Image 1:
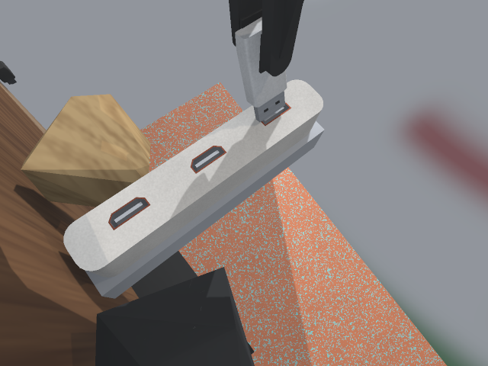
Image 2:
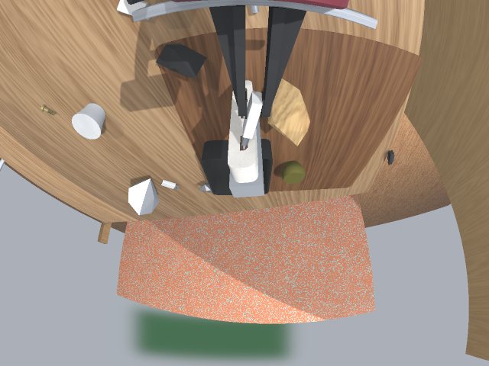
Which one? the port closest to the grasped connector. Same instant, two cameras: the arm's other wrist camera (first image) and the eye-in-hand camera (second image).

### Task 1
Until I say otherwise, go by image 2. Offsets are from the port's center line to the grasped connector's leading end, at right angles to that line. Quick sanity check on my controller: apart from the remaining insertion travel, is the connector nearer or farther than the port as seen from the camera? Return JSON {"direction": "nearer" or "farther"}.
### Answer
{"direction": "farther"}

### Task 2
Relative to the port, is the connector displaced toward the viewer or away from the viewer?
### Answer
Away from the viewer

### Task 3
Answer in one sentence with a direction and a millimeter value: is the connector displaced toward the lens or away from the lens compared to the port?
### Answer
It is displaced 2 mm away from the lens.

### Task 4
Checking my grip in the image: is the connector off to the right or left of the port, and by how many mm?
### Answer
Right, 1 mm

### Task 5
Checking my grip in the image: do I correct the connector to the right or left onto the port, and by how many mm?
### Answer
Left, 1 mm

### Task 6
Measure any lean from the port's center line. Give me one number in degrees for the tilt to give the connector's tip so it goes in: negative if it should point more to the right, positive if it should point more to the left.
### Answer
-20.2°

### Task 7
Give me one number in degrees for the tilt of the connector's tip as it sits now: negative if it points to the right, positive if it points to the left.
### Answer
+20.2°
